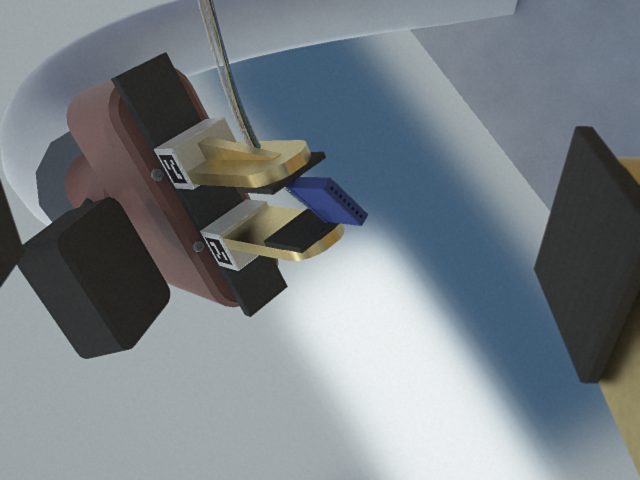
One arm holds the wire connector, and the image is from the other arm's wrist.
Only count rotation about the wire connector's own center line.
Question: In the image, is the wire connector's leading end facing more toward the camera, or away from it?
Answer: toward
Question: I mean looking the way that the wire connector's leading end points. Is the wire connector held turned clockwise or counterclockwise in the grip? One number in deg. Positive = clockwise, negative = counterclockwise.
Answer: 23
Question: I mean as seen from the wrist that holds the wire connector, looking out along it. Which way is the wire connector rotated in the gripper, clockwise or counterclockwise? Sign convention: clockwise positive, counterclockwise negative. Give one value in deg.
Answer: 23
